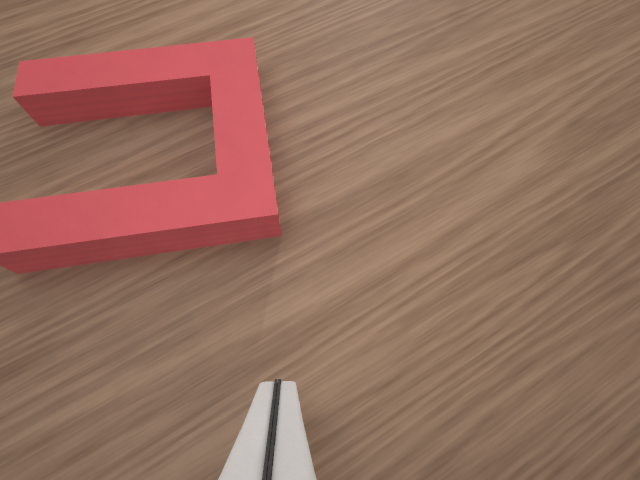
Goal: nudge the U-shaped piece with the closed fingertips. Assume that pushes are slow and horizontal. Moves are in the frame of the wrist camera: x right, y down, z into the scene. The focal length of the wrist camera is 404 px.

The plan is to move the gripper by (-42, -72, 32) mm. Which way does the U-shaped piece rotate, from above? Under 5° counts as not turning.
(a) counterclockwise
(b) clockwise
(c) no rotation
c
